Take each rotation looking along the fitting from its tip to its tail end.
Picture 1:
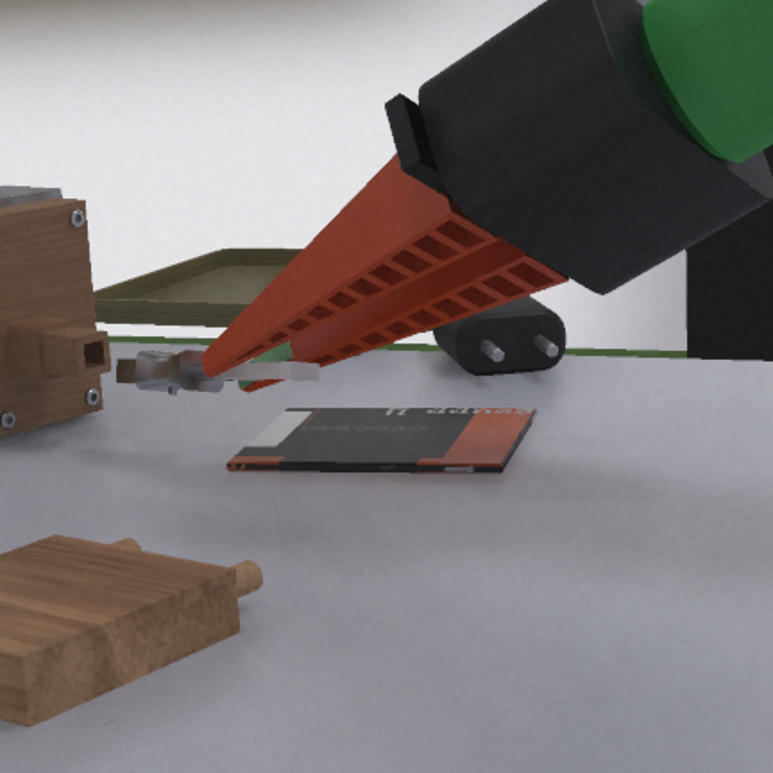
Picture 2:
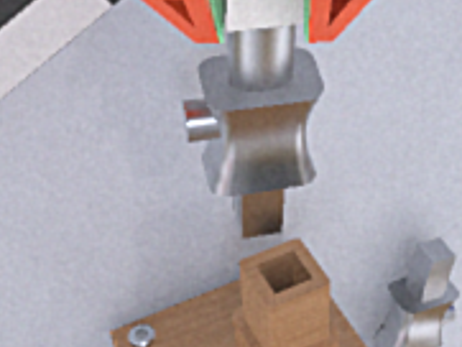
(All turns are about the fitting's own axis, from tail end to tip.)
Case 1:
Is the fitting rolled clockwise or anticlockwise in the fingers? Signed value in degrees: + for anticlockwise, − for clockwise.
-12.7
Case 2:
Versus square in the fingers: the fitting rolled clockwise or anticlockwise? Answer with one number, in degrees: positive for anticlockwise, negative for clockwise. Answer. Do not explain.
-12.7
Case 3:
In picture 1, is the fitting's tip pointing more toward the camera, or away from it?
Away
